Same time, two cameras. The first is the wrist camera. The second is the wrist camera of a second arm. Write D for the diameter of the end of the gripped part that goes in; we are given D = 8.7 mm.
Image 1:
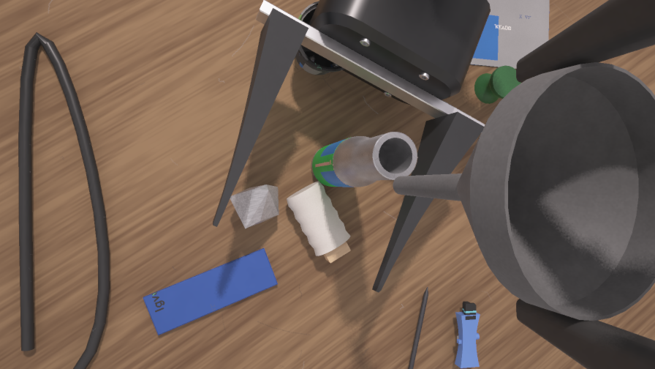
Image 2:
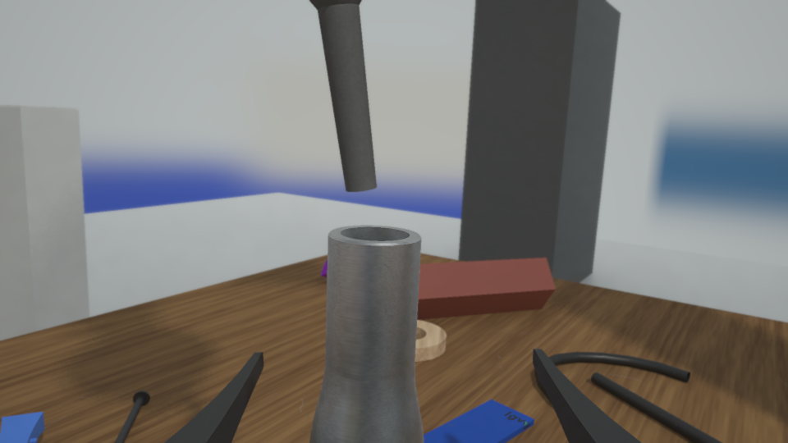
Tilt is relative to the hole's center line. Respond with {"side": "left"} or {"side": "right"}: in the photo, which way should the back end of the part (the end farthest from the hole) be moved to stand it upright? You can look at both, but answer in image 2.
{"side": "right"}
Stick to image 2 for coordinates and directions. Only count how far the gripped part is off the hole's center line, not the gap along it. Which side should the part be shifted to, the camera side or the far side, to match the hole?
The camera side, 11 mm.
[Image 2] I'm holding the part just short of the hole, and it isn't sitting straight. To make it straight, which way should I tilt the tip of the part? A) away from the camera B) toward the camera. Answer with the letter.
B
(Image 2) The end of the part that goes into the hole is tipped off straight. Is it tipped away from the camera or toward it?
away
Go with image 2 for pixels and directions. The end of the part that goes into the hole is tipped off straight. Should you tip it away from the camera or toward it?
toward
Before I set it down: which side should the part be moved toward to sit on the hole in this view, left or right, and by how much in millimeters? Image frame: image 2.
Right, 3 millimeters
